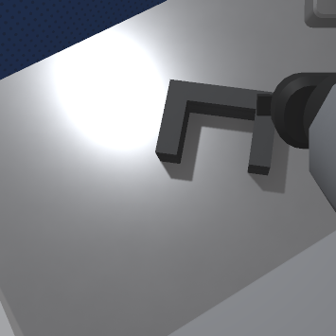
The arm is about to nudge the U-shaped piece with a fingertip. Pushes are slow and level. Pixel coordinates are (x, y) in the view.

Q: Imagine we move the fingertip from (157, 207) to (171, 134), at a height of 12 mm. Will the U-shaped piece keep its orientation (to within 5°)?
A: No.
